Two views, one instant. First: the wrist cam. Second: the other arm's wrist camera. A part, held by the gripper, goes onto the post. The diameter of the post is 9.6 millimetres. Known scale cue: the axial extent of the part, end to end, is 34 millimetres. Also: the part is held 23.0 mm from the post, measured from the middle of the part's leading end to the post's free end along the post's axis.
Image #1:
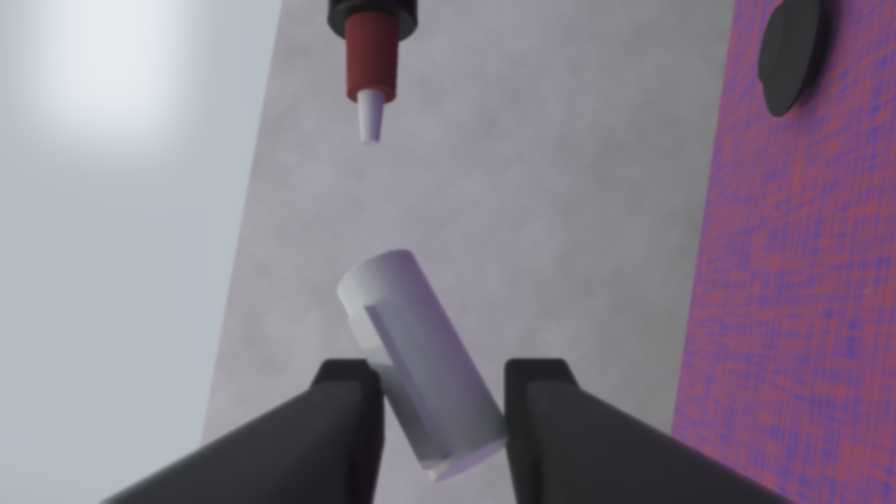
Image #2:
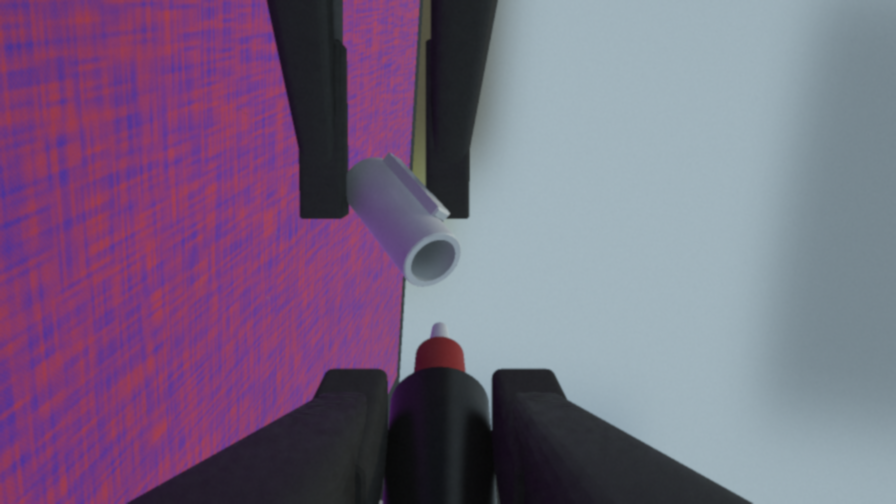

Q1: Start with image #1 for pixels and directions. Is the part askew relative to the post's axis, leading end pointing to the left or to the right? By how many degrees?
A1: left, 27°

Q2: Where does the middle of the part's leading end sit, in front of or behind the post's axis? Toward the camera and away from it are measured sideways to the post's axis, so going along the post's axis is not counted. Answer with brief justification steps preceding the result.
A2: Image #1: leading end at (375, 272), post at (370, 143)
Image #2: leading end at (433, 260), post at (439, 328)
Let g be the gap along the axis, d the offset away from image #1's camera, and s the offset to the right in image #1
s ≈ 1.2 mm
In image #1 it looks 20.8 mm out along the axis: 0.93 g + 0.37 d = 20.8
In image #2 it looks 14.2 mm out along the axis: 0.56 g - 0.83 d - 0.07 s = 14.2
Solving: g = 23.0 mm, d = -1.7 mm
=> in front

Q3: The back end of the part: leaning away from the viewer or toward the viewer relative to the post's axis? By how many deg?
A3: toward, 12°

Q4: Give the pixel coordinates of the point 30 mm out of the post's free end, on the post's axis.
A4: (367, 316)

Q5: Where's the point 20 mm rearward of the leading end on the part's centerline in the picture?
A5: (432, 379)

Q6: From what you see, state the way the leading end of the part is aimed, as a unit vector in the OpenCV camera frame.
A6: [-0.46, -0.81, 0.35]

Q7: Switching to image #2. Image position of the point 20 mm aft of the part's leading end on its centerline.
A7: (393, 212)

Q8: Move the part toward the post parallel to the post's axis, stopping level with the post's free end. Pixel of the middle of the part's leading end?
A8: (432, 321)

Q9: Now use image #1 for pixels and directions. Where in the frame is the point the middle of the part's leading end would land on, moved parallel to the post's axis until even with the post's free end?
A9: (377, 139)
